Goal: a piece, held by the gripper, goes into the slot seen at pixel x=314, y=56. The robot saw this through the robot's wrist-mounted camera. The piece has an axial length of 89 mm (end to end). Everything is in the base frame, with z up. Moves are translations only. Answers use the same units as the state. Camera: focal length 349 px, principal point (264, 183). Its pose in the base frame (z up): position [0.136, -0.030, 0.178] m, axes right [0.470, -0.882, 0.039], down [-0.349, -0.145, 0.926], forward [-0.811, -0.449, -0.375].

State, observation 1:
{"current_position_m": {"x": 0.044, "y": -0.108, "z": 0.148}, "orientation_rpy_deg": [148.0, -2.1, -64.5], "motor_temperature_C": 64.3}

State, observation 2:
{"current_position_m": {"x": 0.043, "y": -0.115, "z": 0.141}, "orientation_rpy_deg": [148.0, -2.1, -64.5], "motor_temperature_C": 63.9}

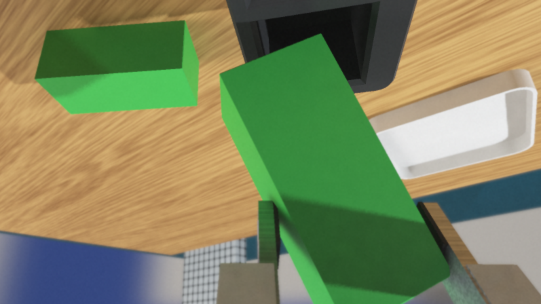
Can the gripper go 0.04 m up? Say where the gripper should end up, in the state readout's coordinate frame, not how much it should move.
{"x": 0.043, "y": -0.115, "z": 0.181}
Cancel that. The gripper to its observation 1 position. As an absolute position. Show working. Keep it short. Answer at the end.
Now at {"x": 0.043, "y": -0.115, "z": 0.141}
Move by {"x": 0.001, "y": 0.007, "z": 0.007}
x: 0.043 + 0.001 = 0.044
y: -0.115 + 0.007 = -0.108
z: 0.141 + 0.007 = 0.148
Answer: {"x": 0.044, "y": -0.108, "z": 0.148}
